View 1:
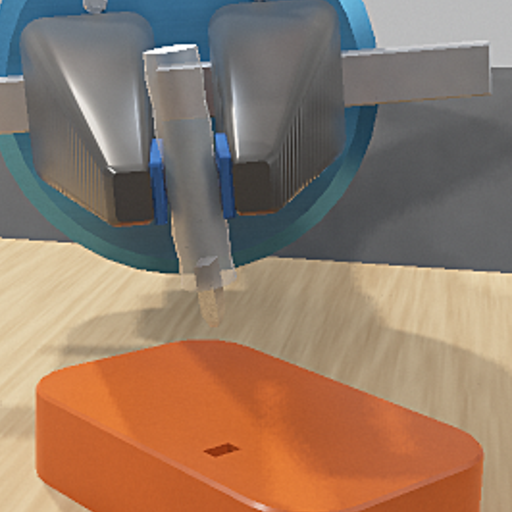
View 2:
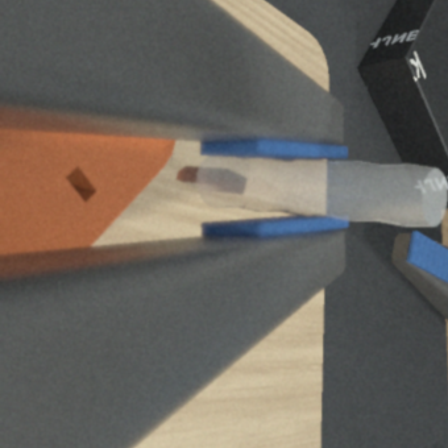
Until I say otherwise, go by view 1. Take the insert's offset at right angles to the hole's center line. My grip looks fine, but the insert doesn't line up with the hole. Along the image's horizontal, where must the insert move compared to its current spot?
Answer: To the right of it.
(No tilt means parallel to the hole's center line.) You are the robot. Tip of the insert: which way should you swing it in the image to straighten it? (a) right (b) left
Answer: b
